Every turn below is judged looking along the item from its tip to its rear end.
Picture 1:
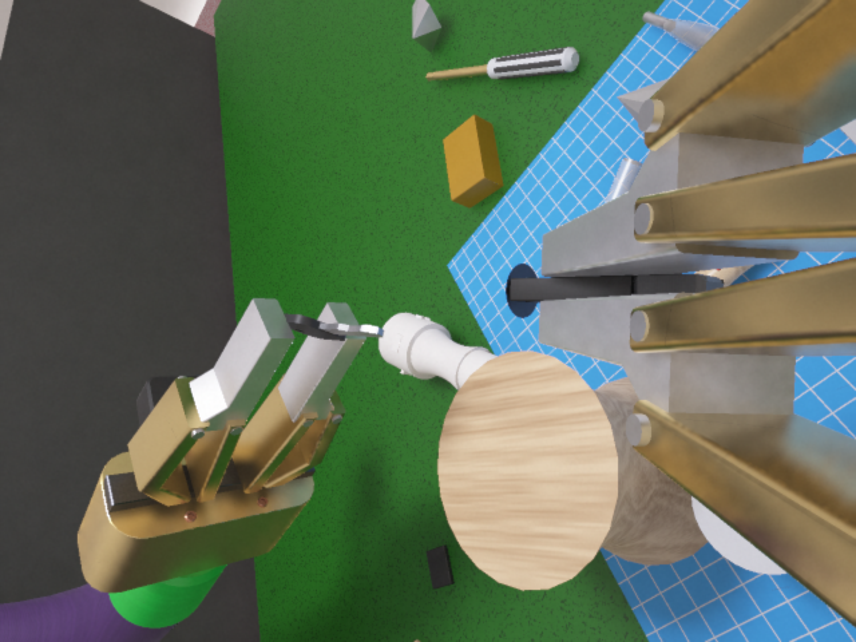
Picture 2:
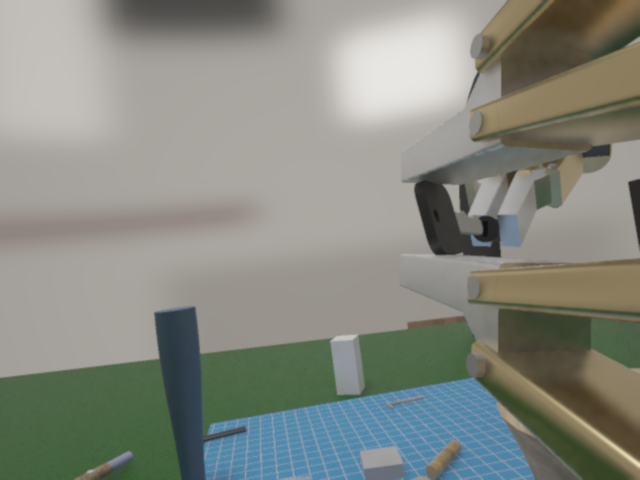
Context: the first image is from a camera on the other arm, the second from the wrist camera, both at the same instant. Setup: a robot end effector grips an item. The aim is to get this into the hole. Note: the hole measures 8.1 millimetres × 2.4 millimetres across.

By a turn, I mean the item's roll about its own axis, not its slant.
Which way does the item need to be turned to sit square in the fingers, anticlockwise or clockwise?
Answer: Anticlockwise
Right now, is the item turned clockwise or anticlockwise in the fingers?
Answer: Clockwise
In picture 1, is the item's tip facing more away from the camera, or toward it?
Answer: Toward
